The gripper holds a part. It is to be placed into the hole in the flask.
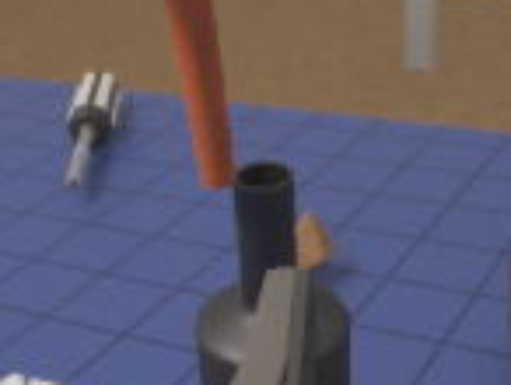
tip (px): [219, 180]
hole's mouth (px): [262, 175]
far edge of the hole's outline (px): [261, 163]
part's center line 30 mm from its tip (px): [197, 49]
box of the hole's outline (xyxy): [237, 163, 288, 188]
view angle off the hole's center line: 61 deg
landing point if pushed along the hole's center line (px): [220, 187]
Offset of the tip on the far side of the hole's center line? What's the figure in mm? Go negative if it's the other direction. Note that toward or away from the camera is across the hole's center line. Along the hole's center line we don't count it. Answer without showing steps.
-4.2
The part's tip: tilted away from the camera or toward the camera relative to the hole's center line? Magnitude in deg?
away, 2 deg
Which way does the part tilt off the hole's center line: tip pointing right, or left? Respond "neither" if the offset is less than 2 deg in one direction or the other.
right
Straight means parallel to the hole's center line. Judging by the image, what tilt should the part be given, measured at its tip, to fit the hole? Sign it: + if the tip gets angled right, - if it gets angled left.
-4°
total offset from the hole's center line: 10.4 mm
